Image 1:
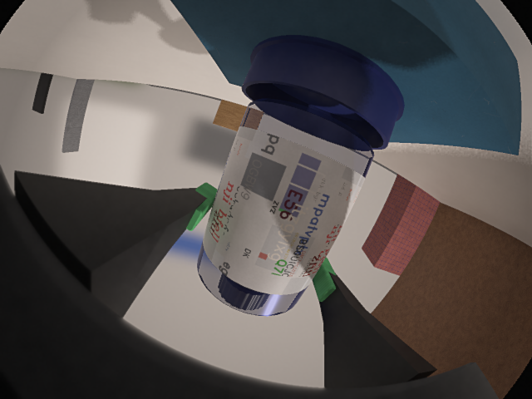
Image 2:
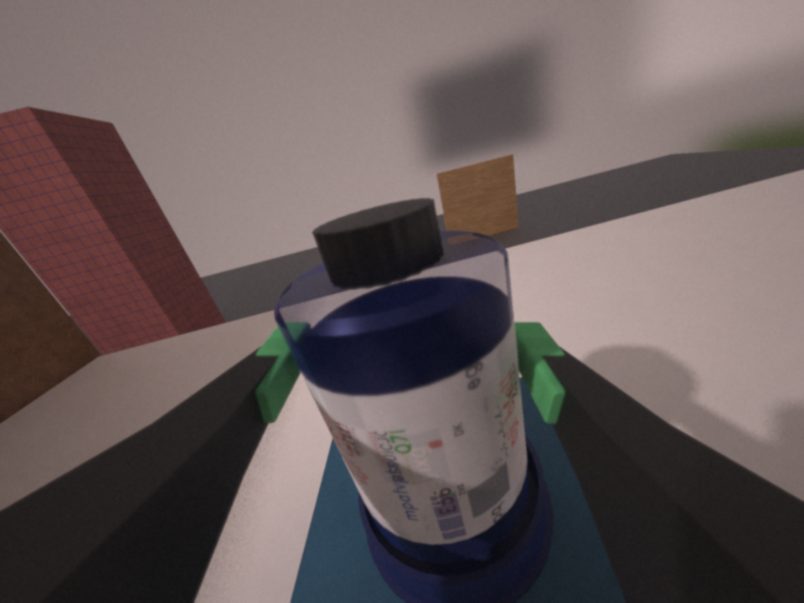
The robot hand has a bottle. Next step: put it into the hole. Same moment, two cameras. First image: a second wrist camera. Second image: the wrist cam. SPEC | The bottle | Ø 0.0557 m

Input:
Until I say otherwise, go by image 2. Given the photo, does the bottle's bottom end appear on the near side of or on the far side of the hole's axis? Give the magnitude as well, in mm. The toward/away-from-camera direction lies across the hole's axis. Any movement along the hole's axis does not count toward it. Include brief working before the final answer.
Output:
Image 2: leading end at x=444, y=470, hole at x=445, y=469
Image 1: leading end at x=312, y=126, hole at x=313, y=118
Let g be the gap along the axis, d the offset away from image 2's camera, and s the offset to the right in image 2
s ≈ -0.7 mm
In image 2 it looks -0.3 mm out along the axis: 0.59 g + 0.81 d = -0.3
In image 1 it looks 3.4 mm out along the axis: 0.97 g + 0.22 d - 0.01 s = 3.4
Solving: g = 4.3 mm, d = -3.5 mm
Answer: Near side, 3.5 mm

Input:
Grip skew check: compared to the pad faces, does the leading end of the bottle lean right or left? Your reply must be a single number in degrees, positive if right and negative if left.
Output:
13

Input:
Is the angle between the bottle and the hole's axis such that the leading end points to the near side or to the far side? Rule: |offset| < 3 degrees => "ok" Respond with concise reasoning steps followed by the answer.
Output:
If it were straight, the bottle would be seen about 36° from end-on
It's seen about 35° from end-on
Its back end leans 36 - 35 = 1° to the near side, so its leading end points to the far side
Answer: ok
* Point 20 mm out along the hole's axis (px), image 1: x=297, y=159
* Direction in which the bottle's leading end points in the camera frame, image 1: [0.35, -0.90, -0.26]
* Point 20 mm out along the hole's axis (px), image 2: x=435, y=431
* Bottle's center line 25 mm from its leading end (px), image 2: x=430, y=420
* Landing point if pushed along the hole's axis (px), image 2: x=446, y=478
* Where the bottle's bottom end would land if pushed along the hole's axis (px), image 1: x=316, y=117

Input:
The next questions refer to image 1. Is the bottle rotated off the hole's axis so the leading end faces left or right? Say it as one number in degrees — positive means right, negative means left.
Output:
0
